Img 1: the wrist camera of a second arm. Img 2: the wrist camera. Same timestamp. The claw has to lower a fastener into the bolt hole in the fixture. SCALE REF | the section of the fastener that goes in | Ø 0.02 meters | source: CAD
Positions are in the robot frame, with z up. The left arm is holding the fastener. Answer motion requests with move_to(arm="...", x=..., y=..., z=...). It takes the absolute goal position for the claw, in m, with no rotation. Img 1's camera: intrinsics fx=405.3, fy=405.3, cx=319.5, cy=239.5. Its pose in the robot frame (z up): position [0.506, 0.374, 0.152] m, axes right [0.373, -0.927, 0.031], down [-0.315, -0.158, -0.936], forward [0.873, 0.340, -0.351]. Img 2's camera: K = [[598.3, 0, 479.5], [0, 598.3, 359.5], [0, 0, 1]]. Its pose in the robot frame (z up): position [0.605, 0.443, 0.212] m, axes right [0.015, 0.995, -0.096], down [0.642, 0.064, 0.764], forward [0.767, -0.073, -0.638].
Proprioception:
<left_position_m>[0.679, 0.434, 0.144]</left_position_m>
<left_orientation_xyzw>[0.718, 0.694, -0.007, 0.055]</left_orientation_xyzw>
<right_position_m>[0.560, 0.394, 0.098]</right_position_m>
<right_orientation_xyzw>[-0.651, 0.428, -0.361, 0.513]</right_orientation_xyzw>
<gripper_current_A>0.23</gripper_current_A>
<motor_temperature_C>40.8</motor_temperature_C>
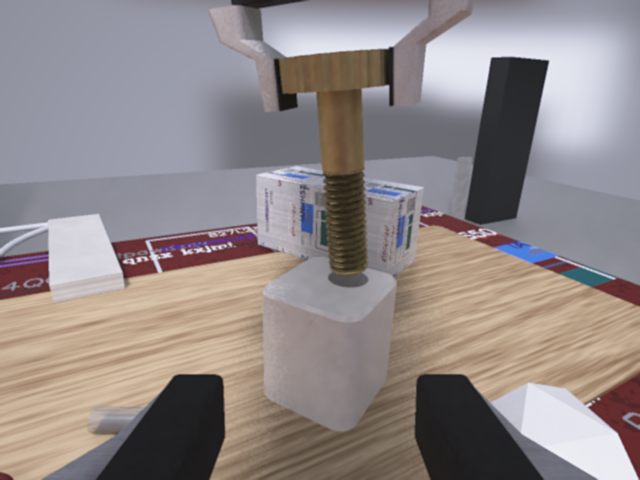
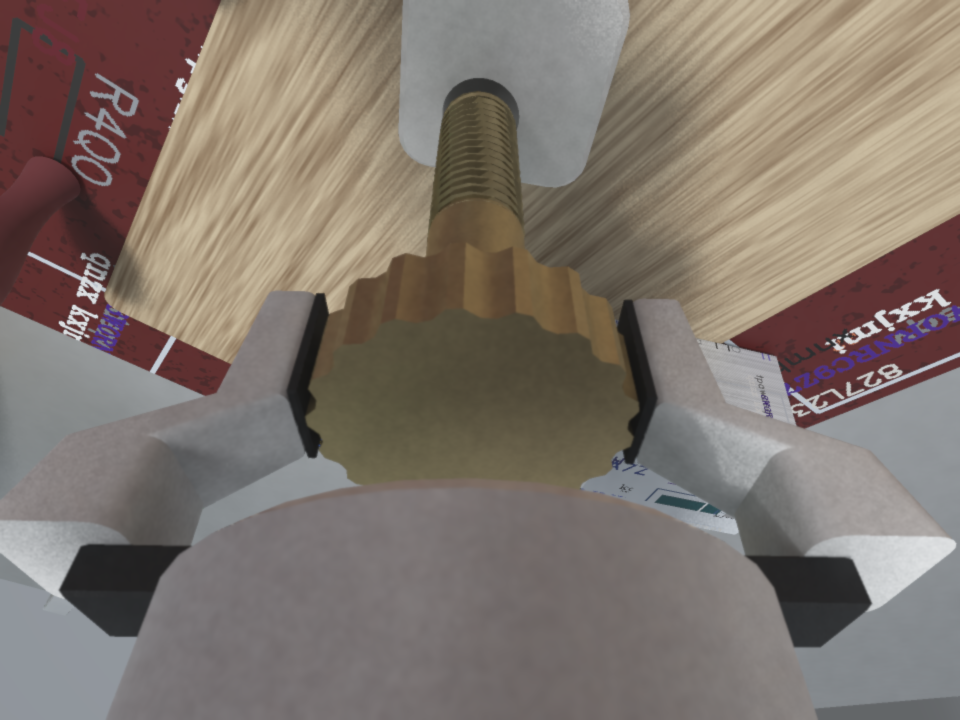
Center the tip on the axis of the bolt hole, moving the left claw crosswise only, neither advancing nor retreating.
move_to(arm="left", x=0.679, y=0.434, z=0.144)
